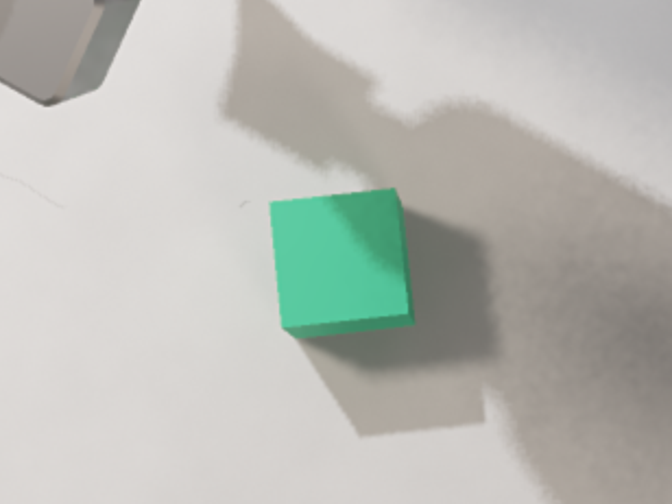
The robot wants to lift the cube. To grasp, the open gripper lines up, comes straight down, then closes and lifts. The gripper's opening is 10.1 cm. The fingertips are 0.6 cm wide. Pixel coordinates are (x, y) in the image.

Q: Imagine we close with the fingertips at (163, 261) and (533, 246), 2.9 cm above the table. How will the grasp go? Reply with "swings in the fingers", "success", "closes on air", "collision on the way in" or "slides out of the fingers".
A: success
